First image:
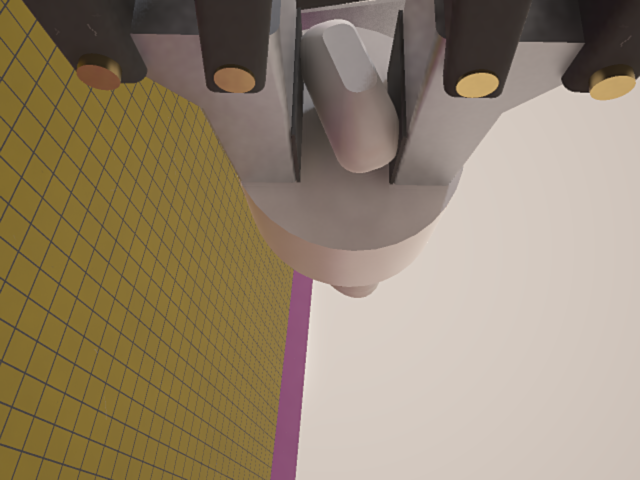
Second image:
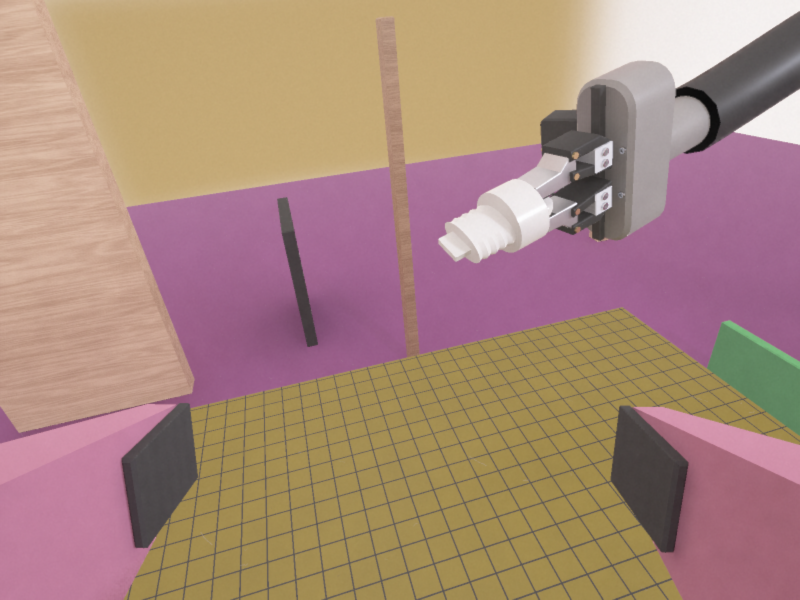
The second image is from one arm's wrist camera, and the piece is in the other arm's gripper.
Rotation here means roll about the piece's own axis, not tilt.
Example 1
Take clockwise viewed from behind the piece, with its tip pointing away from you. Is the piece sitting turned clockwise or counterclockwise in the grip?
Counterclockwise

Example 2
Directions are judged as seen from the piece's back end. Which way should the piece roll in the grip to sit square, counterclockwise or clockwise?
Clockwise

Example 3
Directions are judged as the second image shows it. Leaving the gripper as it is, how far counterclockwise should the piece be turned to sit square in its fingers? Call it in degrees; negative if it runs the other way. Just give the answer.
22
